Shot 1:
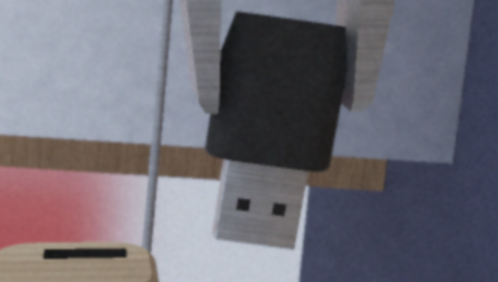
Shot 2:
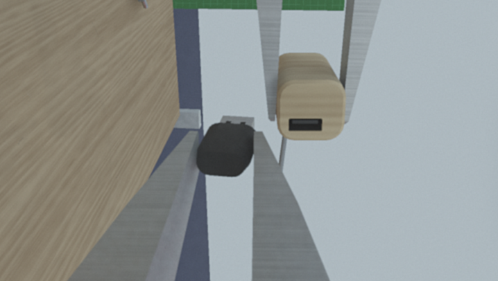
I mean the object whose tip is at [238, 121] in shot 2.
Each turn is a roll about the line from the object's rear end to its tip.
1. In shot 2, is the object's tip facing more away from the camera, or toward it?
away
